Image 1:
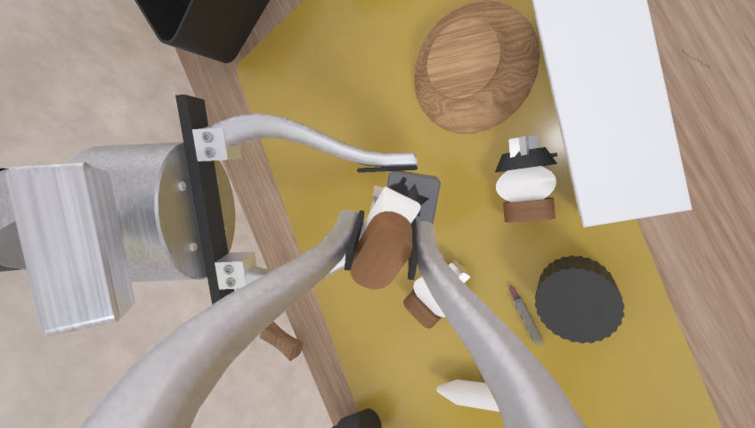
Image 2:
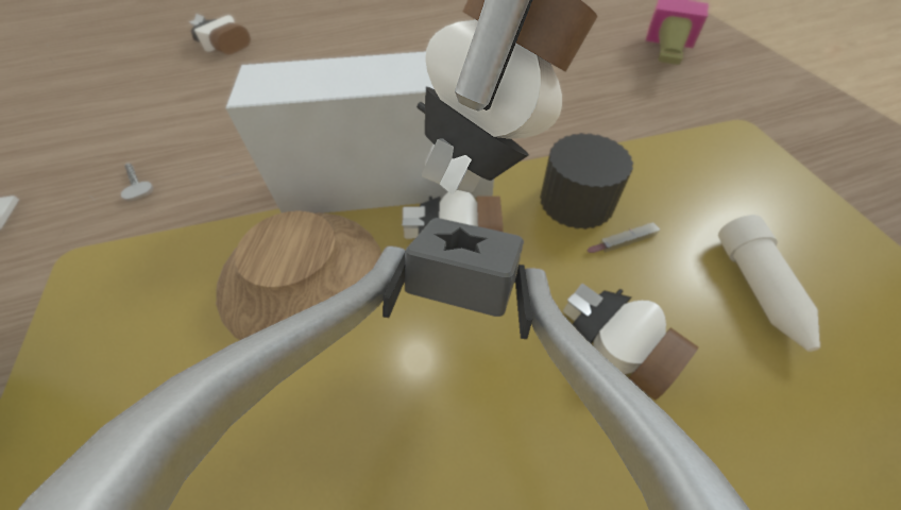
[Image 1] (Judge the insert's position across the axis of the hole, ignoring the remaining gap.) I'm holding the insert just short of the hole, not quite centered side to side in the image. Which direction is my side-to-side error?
Leftward.
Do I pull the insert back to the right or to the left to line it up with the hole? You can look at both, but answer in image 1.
right
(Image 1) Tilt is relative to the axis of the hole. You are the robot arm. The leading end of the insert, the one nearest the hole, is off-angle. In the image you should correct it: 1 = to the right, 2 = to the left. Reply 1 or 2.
1
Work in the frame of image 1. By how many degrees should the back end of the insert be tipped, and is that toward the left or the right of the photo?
2°, toward the left.
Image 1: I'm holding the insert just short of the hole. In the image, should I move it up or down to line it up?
down
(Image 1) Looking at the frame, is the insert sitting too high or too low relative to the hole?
Too high
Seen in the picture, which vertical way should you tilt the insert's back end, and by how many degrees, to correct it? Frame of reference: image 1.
Up, 20°
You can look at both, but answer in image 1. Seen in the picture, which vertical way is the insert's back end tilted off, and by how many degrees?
Down, 20°
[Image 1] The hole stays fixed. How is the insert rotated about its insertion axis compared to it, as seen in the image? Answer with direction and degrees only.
clockwise 20 degrees
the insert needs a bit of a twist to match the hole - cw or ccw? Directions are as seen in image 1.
ccw
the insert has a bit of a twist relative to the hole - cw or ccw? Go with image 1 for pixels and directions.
cw
